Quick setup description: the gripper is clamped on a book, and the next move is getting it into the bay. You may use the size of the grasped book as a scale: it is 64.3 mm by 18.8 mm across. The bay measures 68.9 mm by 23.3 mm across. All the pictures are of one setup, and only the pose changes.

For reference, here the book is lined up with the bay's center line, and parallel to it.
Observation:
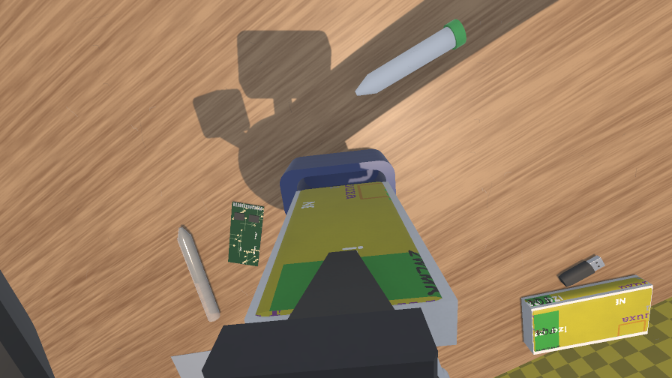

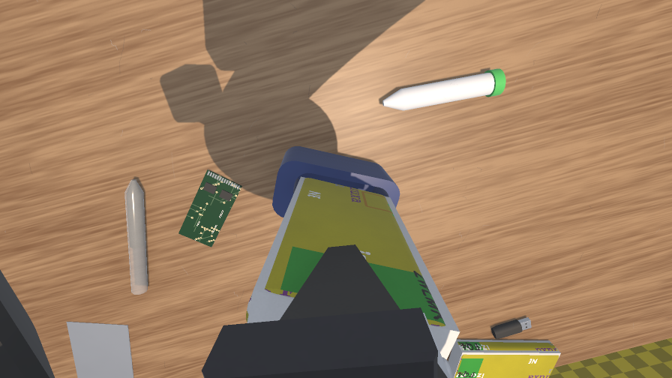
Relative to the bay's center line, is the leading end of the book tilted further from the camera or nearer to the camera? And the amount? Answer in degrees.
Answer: further, 3.0 deg
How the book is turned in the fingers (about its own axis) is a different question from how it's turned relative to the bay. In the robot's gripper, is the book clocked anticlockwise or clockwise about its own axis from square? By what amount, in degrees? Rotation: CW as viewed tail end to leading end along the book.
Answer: clockwise, 20.2 deg
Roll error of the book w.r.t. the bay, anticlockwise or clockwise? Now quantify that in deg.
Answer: clockwise, 0.1 deg
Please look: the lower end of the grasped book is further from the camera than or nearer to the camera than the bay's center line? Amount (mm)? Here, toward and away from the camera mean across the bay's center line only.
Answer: nearer, 0.1 mm
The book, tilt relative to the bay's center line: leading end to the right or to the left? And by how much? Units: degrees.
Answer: right, 3.8 deg
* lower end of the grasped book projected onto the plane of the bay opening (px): (341, 195)
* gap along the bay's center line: 4.7 mm

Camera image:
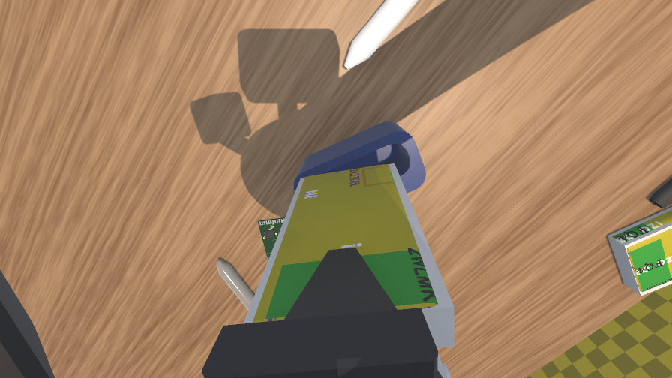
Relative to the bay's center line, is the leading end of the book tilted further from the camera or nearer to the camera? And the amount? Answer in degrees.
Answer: nearer, 3.7 deg
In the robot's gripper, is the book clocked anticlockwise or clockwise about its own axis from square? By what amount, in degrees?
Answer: anticlockwise, 3.8 deg
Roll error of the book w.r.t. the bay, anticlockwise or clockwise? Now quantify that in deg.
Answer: clockwise, 14.3 deg
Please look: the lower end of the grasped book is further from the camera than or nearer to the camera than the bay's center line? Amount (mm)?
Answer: further, 2.9 mm
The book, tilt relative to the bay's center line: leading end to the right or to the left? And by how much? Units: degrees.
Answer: right, 2.0 deg
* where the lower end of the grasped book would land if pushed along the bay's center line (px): (347, 181)
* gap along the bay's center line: 2.7 mm

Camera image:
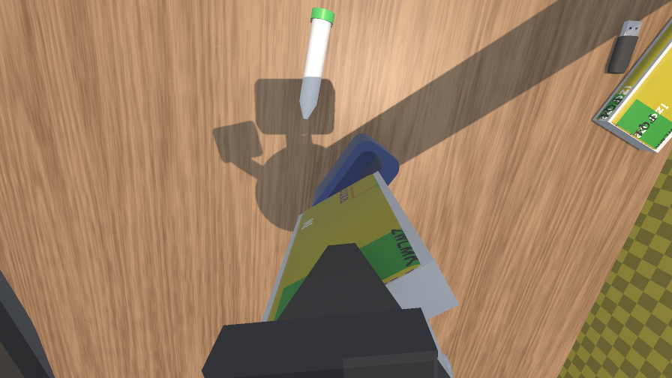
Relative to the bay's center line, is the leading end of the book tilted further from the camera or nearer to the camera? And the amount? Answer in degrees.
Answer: further, 2.7 deg
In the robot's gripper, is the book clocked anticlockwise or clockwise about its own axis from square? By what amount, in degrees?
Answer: anticlockwise, 24.1 deg
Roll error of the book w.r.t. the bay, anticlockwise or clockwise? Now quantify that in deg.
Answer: clockwise, 24.2 deg
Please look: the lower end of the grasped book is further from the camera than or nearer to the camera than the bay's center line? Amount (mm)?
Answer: nearer, 5.2 mm
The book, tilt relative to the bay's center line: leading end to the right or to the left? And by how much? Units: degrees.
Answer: 0.0 deg
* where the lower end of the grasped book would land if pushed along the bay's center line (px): (341, 181)
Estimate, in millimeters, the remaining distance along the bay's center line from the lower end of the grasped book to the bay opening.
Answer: Hard to tell at this size: about 48 to 74 mm. A closer look would settle it.

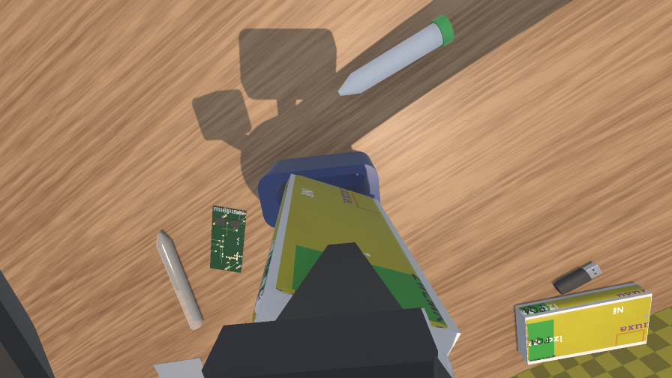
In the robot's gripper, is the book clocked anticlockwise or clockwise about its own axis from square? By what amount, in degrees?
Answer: clockwise, 25.6 deg
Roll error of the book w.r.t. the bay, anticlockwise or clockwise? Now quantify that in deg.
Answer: clockwise, 25.7 deg
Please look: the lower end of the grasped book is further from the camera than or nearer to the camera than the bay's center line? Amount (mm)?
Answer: nearer, 0.7 mm
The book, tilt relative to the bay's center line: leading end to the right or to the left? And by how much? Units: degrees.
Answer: left, 5.1 deg
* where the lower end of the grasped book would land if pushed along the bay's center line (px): (331, 192)
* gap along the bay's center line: 11.3 mm

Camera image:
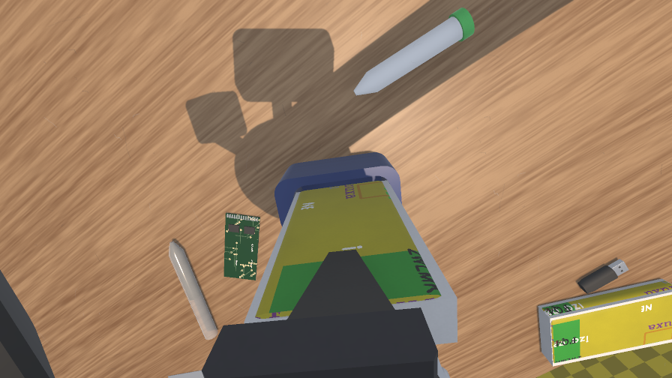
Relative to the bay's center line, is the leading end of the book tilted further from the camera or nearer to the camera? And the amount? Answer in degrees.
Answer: further, 0.1 deg
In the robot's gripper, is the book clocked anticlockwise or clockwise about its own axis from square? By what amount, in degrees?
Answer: anticlockwise, 1.7 deg
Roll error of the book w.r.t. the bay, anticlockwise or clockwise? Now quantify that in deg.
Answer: 0.0 deg
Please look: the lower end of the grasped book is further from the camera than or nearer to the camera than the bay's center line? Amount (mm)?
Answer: 0.0 mm
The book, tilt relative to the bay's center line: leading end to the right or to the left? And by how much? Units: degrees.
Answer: right, 0.1 deg
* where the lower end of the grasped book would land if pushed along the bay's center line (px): (342, 196)
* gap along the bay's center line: 2.6 mm

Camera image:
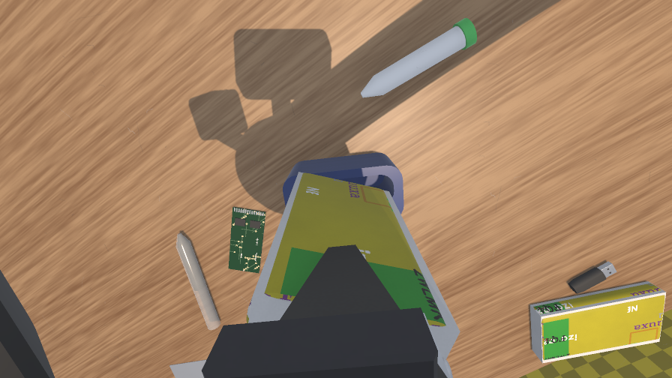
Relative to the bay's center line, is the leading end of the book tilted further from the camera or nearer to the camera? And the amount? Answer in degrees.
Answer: nearer, 2.3 deg
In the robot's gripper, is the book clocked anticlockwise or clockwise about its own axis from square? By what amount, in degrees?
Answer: clockwise, 19.5 deg
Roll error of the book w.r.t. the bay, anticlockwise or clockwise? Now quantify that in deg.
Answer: clockwise, 19.5 deg
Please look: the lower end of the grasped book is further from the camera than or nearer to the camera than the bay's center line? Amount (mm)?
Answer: nearer, 5.5 mm
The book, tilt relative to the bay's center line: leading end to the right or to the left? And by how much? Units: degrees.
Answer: left, 0.2 deg
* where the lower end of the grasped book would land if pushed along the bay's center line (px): (340, 187)
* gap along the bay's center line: 12.9 mm

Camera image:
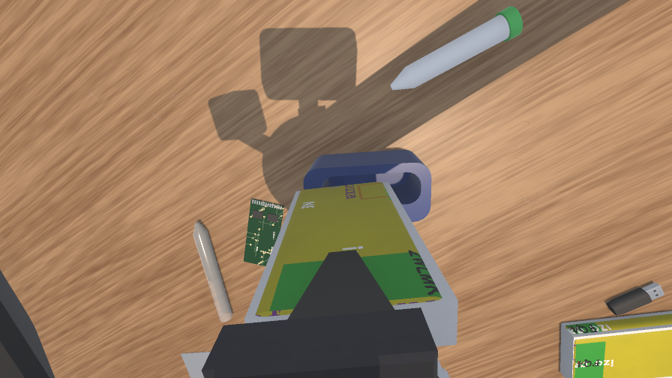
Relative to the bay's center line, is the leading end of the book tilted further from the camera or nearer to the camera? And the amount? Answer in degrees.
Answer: nearer, 0.1 deg
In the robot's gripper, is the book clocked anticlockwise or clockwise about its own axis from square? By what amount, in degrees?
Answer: 0.0 deg
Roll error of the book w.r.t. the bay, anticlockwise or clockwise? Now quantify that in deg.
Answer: anticlockwise, 1.8 deg
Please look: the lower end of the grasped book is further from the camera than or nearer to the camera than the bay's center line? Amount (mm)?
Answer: further, 4.4 mm
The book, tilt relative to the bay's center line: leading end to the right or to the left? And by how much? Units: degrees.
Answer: left, 4.1 deg
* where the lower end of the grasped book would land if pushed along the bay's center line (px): (342, 196)
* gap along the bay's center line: 3.8 mm
